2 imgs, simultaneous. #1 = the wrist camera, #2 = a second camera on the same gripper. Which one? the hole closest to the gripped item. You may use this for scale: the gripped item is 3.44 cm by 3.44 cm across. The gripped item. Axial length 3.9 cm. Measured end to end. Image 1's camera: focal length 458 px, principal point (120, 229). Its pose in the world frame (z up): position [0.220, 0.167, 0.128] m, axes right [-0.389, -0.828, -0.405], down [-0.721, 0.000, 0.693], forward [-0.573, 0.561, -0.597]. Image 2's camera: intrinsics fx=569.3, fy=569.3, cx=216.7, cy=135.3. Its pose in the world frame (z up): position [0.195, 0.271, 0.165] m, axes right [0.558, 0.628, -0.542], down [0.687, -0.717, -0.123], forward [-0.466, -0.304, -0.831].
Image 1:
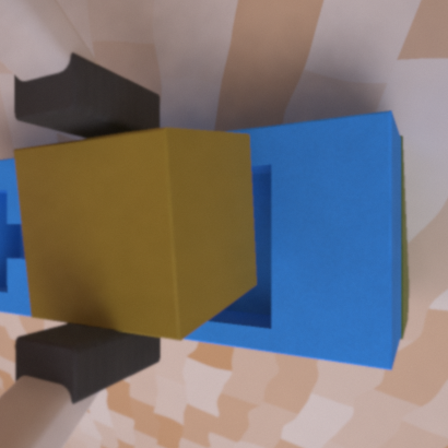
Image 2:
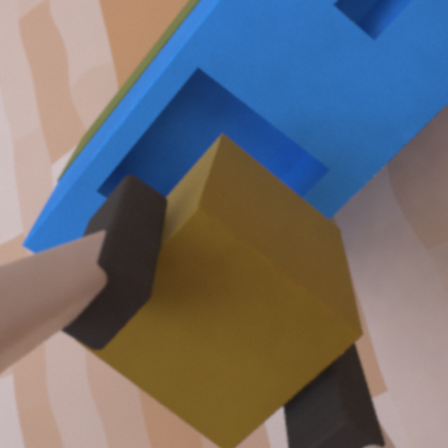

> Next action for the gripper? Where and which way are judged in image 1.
Tilt the gripped item's rear end 8 degrees toward the top of the picture, pivoting on its leading end. Move the gripped item 9 mm toward the bottom of the picture and 3 mm away from the viewer. Then push it straight in.
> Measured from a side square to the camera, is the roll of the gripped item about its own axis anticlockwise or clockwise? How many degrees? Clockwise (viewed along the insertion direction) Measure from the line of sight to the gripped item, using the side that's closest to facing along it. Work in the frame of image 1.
11 degrees clockwise
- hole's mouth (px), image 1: (195, 245)
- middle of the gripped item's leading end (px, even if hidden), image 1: (185, 212)
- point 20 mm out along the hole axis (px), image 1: (159, 247)
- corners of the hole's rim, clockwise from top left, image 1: (132, 175), (271, 164), (271, 328), (132, 312)
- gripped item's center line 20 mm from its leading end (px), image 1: (143, 222)
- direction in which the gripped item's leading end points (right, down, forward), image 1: [0.57, -0.14, 0.81]
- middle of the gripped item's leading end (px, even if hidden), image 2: (233, 232)
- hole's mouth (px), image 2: (211, 180)
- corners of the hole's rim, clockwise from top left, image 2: (197, 66), (330, 169), (223, 277), (96, 191)
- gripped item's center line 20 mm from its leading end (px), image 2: (224, 278)
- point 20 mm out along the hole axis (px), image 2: (210, 223)
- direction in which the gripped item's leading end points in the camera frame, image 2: [0.11, -0.29, 0.95]
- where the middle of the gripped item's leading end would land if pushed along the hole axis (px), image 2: (232, 207)
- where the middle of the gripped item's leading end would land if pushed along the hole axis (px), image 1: (204, 213)
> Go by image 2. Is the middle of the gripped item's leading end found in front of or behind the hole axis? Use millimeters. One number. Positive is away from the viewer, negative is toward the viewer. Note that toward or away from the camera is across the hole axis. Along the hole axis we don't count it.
8
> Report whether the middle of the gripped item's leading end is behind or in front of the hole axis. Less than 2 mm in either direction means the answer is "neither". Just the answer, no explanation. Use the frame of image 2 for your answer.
behind
